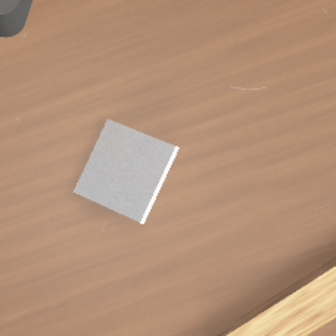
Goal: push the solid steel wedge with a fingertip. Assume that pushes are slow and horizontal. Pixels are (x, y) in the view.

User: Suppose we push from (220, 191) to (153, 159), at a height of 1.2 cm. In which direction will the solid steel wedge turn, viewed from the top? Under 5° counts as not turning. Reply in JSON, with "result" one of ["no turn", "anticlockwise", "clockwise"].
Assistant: {"result": "anticlockwise"}
